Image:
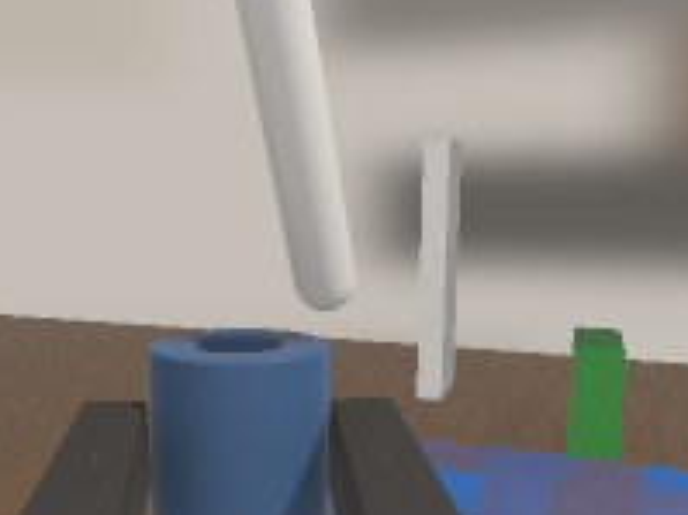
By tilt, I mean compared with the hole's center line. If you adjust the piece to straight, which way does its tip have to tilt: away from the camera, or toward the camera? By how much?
Toward the camera, 19 degrees

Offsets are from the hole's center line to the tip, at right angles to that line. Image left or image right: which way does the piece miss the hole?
Image right

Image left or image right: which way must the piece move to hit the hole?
Image left

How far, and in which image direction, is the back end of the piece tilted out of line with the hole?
11° to the left

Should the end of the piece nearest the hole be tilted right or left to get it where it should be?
left

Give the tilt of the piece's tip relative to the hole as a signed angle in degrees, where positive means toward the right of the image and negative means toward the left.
+11°
